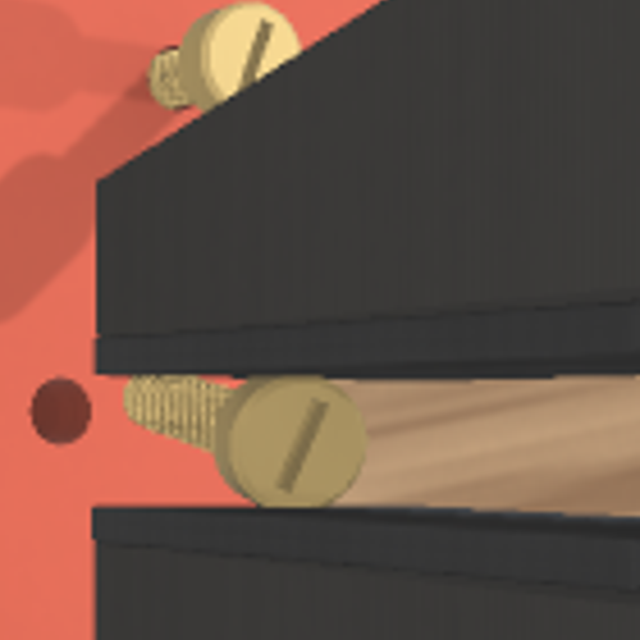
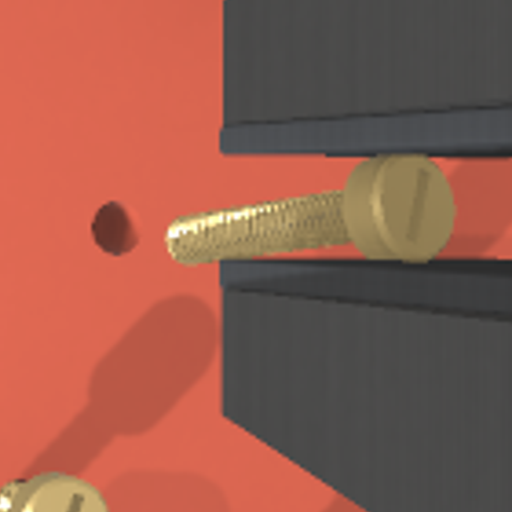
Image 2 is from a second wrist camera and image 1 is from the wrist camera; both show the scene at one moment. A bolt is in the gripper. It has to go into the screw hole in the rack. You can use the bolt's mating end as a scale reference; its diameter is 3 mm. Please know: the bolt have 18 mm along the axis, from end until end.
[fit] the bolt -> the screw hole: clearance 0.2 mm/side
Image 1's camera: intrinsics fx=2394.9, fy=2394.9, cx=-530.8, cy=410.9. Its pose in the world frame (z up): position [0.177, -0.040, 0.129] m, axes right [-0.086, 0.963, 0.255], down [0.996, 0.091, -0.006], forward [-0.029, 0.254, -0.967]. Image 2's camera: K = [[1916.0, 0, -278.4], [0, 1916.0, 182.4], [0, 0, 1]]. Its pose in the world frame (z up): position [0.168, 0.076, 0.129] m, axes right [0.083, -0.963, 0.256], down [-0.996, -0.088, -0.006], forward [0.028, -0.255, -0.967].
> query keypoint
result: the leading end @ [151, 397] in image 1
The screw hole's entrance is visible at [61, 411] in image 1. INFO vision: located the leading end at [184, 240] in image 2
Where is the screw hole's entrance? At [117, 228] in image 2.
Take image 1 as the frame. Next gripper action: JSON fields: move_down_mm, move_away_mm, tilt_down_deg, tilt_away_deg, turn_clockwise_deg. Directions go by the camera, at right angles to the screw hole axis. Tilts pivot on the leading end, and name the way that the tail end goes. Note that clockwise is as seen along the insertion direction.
{"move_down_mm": 0.6, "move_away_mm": 0.0, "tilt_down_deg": -7, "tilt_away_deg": 12, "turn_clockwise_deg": 0}
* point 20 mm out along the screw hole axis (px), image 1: [288, 408]
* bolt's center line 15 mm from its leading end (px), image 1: [272, 436]
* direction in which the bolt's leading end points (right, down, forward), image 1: [-0.05, -0.11, 0.99]
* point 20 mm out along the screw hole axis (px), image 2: [287, 234]
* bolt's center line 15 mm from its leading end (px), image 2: [373, 212]
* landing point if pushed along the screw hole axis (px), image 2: [116, 237]
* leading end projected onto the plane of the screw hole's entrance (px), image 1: [61, 399]
